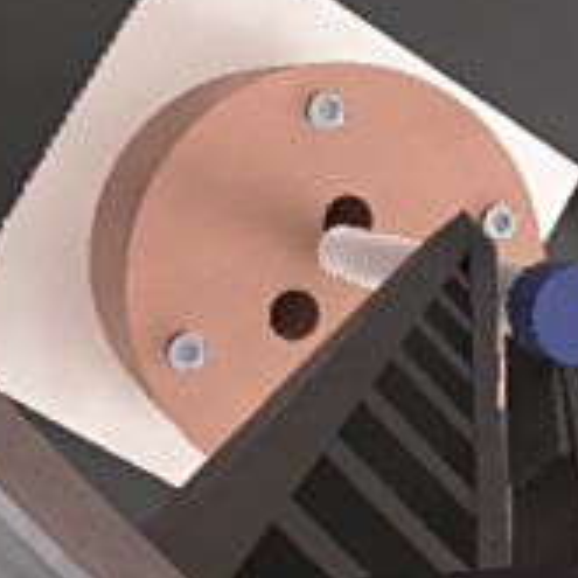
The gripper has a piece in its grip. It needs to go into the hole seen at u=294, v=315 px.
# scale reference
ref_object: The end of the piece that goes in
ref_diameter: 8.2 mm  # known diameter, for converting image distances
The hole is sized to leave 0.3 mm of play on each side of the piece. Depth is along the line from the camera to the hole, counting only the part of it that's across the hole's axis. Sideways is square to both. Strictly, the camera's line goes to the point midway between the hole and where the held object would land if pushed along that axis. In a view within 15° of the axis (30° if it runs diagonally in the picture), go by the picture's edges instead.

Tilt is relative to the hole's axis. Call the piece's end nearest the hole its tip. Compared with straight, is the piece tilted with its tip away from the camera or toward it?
It's tilted with its tip away from the camera.
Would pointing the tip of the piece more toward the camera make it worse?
No
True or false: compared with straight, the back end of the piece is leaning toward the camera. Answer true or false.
true
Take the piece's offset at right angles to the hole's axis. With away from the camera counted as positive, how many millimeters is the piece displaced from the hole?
2.4 mm
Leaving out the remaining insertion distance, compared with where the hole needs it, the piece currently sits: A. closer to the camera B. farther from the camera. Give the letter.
B
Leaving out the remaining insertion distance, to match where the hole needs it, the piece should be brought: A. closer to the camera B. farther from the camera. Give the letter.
A
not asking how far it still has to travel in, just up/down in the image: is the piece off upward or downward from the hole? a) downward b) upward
b
